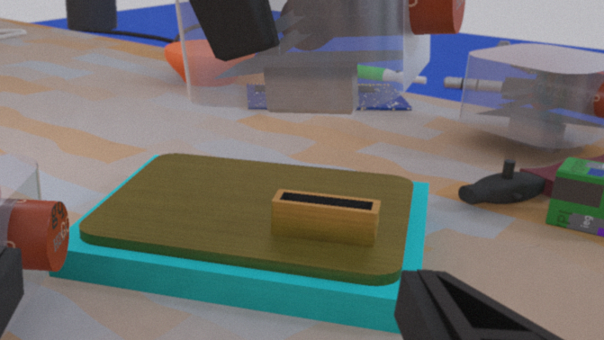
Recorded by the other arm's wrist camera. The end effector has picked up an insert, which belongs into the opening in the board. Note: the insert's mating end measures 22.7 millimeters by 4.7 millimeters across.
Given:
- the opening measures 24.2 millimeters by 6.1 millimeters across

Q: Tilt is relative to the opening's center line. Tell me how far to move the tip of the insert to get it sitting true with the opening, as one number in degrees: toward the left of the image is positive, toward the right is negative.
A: 7°

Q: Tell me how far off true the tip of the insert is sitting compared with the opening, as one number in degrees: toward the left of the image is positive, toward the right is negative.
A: -7°

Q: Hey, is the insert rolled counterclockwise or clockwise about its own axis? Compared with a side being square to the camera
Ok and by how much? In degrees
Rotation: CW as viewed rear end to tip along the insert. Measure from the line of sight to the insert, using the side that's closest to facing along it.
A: 21° clockwise

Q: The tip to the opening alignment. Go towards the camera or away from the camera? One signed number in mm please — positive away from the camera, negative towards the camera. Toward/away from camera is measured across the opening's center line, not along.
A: -0.6

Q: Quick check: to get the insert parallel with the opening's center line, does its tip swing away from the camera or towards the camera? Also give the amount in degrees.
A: 3° towards

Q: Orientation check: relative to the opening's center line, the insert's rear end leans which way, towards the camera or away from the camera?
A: Towards

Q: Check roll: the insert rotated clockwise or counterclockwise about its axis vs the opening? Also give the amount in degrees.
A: 10° clockwise

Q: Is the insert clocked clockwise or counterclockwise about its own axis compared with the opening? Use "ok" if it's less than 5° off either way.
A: Clockwise

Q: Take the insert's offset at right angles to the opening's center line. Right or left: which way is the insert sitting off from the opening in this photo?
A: left

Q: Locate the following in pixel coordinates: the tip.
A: [312, 110]

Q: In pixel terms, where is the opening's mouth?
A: [326, 200]

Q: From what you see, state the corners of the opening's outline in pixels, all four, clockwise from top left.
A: [283, 191], [373, 201], [371, 210], [279, 199]

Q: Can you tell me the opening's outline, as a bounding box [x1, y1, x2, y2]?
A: [279, 191, 373, 210]

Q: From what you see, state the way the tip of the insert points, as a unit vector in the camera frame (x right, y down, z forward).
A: [0.14, 0.88, 0.45]

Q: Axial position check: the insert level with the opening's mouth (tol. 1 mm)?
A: No

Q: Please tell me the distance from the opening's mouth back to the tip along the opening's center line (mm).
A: 24.1

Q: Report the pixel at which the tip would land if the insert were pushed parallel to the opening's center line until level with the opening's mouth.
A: [306, 198]
